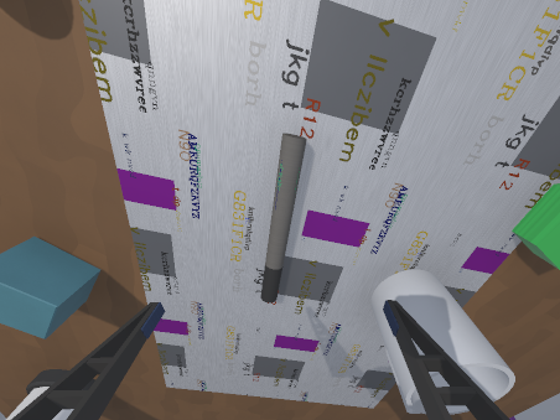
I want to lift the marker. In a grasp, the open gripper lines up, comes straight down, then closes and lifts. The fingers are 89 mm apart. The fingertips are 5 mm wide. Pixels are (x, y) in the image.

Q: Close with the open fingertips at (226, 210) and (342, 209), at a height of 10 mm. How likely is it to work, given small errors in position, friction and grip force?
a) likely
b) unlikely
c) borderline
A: c
